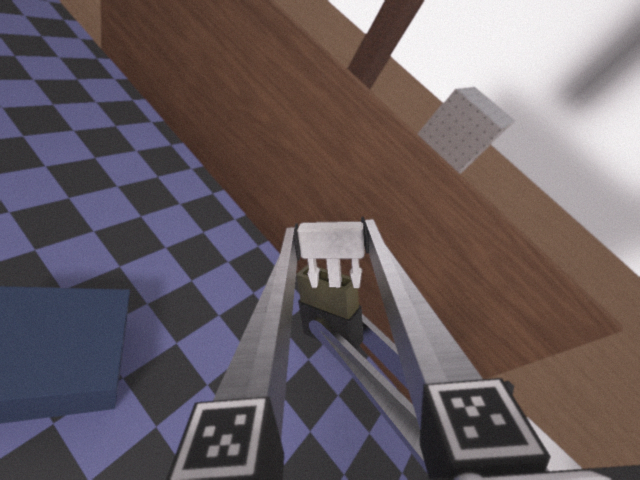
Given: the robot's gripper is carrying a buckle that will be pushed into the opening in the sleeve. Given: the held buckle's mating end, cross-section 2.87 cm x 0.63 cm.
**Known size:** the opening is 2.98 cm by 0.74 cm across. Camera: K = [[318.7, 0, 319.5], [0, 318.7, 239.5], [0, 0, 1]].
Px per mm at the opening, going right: 1.7
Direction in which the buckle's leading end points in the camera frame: [0.10, 0.88, 0.45]
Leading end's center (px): (335, 284)
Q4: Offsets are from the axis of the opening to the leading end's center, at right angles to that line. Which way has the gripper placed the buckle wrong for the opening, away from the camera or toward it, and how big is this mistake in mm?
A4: Toward the camera, 9.4 mm.
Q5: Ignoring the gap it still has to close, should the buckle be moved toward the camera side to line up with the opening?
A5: No
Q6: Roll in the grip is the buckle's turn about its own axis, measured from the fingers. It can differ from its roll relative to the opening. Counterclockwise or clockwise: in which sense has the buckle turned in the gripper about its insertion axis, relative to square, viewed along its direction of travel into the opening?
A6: Clockwise
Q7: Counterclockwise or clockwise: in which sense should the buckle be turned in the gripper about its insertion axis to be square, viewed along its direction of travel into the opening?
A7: Counterclockwise
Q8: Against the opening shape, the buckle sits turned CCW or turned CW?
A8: CCW
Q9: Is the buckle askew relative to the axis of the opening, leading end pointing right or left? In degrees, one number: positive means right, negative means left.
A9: 0
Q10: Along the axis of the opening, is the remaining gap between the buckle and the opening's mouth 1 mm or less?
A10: Yes
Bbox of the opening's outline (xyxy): [301, 267, 351, 287]
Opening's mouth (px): (325, 276)
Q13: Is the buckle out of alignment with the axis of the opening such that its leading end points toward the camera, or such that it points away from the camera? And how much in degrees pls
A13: 0°
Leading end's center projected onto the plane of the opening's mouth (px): (335, 285)
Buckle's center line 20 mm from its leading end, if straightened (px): (332, 252)
